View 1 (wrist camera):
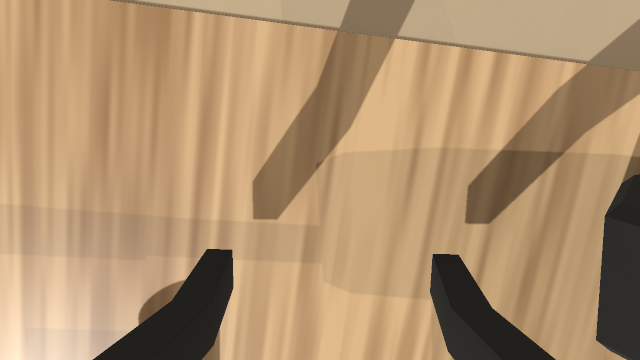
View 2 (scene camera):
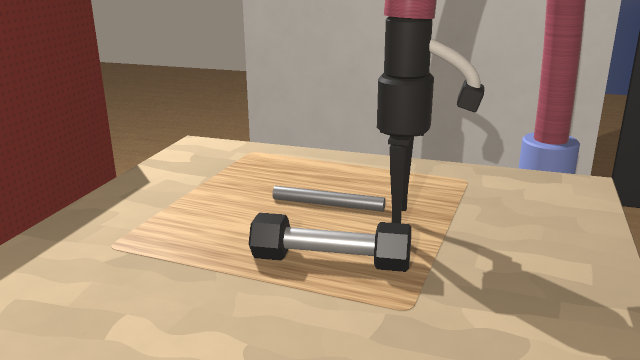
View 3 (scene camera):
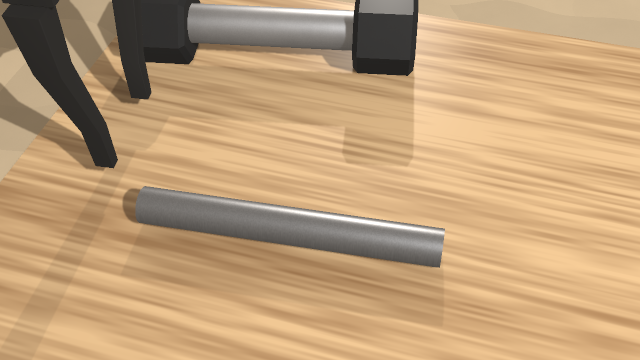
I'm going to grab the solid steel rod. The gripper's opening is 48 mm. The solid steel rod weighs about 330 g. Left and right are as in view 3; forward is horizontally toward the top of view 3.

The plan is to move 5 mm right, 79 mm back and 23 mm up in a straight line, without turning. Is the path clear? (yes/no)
yes
